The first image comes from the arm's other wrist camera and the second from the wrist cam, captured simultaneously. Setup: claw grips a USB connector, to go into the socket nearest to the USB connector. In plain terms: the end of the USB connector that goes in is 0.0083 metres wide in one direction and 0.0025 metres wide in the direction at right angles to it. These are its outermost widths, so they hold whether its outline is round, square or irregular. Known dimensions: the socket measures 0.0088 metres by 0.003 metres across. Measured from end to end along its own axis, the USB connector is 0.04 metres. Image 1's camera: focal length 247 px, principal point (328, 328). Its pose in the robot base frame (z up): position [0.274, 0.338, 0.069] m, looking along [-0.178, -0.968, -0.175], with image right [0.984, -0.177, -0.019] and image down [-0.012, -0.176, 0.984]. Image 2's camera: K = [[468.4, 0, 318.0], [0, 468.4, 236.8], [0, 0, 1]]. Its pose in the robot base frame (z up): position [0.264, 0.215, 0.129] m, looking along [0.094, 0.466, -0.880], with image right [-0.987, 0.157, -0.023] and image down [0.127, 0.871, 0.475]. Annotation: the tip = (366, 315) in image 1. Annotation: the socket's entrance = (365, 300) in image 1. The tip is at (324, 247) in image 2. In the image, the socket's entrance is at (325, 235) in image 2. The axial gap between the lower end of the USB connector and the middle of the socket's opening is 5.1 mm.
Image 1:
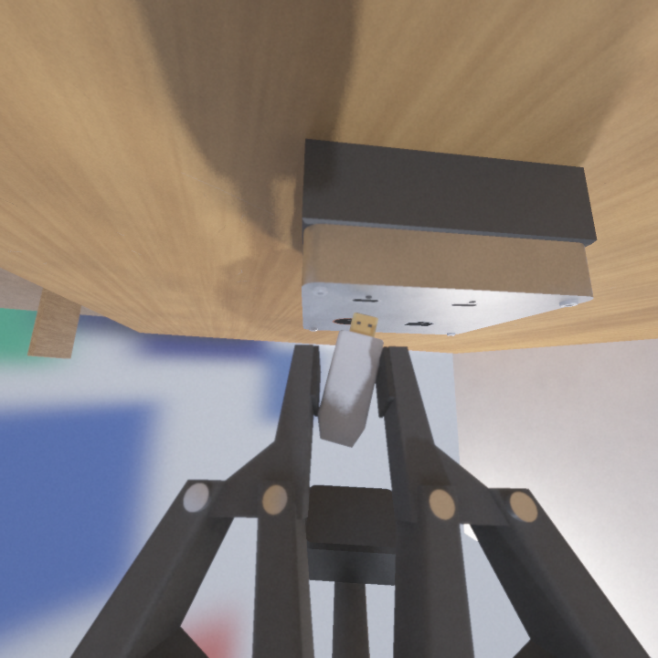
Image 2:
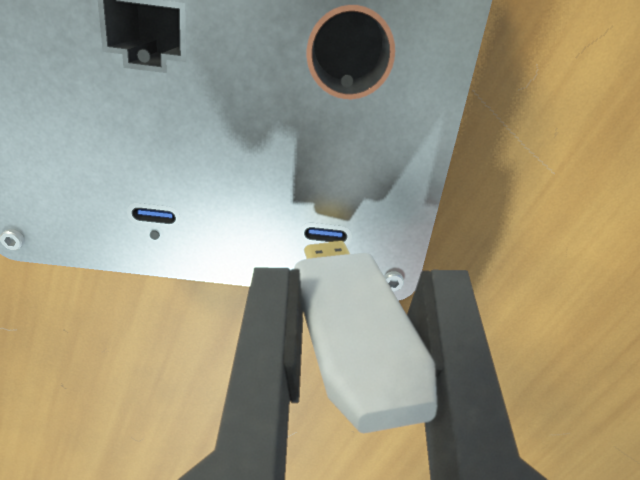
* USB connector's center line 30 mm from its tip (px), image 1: (344, 408)
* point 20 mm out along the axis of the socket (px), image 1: (365, 361)
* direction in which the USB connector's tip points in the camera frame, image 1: [0.25, -0.95, 0.20]
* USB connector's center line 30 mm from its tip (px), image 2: (372, 359)
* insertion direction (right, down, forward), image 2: [0.02, -0.47, 0.88]
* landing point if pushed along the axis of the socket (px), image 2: (324, 234)
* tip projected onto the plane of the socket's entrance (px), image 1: (366, 300)

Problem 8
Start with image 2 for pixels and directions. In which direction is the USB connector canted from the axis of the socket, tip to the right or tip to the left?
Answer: left

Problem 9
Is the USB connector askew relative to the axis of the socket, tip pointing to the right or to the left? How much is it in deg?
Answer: left, 13°

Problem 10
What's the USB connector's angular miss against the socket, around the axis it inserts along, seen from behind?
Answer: 6 degrees counterclockwise

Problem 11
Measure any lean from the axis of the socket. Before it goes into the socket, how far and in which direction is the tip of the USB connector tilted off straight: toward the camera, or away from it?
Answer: 2° toward the camera

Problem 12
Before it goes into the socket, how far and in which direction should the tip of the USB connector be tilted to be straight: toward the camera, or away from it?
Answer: 2° away from the camera
